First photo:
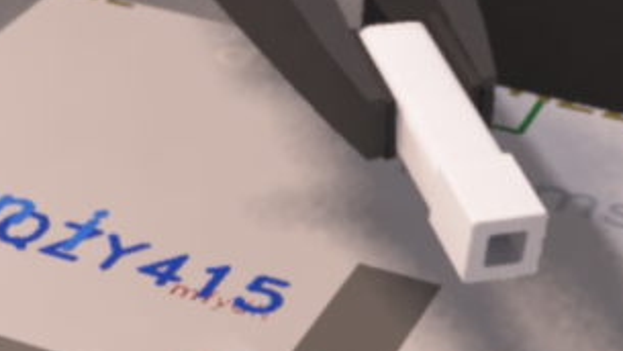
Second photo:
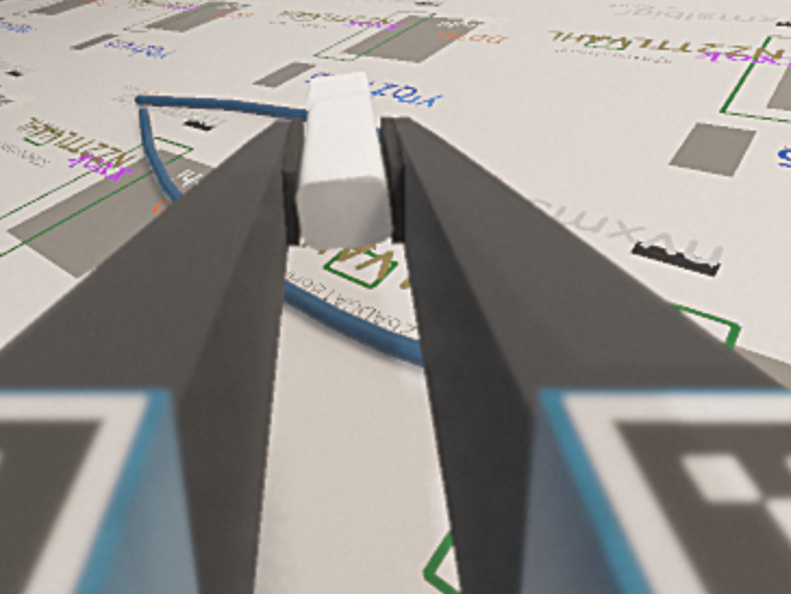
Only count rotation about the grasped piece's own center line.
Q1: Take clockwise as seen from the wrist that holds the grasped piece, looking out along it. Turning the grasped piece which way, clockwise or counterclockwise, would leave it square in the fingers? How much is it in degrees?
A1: Clockwise, 6 degrees

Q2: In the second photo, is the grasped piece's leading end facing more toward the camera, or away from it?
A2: Away

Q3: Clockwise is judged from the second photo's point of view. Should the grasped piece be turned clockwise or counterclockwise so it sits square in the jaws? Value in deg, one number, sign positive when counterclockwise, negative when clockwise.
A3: -6
